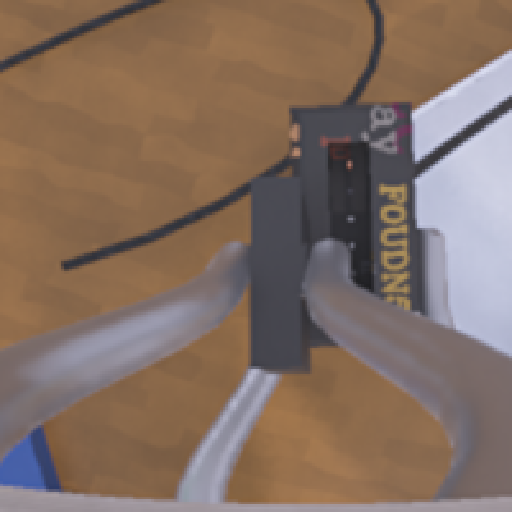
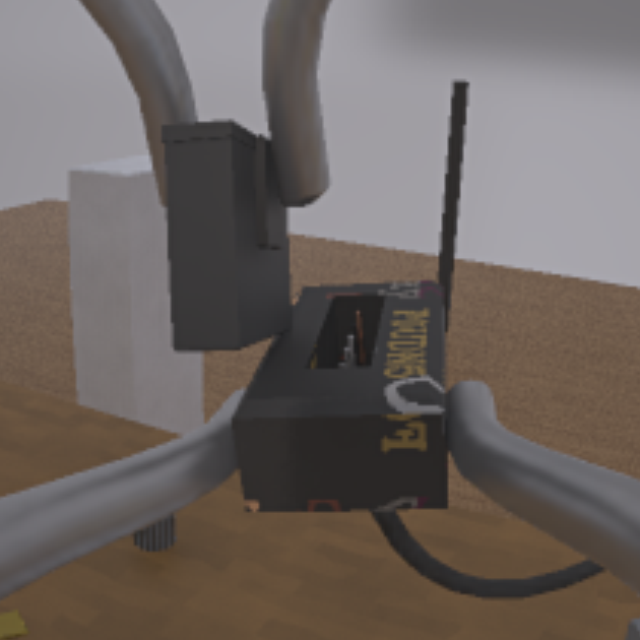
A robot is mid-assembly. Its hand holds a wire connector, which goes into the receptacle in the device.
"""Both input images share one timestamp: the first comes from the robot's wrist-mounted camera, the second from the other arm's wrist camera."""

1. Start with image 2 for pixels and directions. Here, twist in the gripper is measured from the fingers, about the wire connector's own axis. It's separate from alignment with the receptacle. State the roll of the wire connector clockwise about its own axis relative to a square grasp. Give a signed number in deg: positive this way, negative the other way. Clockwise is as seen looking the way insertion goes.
0
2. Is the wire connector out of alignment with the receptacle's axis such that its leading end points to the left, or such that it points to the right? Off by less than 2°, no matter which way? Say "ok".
Left
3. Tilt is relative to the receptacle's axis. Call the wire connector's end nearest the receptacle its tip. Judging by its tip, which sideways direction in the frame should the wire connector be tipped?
Right
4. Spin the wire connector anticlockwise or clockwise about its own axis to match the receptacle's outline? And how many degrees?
0°
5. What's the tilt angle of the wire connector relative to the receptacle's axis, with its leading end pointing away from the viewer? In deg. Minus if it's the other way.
-15
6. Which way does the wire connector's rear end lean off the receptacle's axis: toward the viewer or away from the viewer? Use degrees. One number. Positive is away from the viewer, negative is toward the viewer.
15
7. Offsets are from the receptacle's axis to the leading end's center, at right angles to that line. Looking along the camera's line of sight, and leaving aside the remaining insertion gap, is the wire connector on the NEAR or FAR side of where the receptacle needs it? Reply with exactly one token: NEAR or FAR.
NEAR
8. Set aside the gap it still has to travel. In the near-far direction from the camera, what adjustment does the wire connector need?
Move it farther from the camera.
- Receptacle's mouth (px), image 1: (350,218)
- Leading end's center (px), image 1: (289,296)
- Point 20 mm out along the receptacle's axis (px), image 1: (350,218)
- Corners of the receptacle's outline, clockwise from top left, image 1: (327,142), (369,141), (374,295), (332,296)
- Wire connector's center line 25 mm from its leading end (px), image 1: (276,272)
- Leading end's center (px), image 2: (240,339)
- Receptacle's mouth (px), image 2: (350,327)
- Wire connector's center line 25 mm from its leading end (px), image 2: (233,160)
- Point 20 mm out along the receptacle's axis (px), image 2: (339,200)
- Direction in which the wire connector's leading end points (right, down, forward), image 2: [0.04, 1.00, 0.04]
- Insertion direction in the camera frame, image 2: [0.05, 0.95, 0.31]
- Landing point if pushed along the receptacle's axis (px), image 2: (244,369)
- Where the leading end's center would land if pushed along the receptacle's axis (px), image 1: (291,294)
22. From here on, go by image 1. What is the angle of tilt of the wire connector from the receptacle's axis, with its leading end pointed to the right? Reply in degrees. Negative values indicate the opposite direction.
0
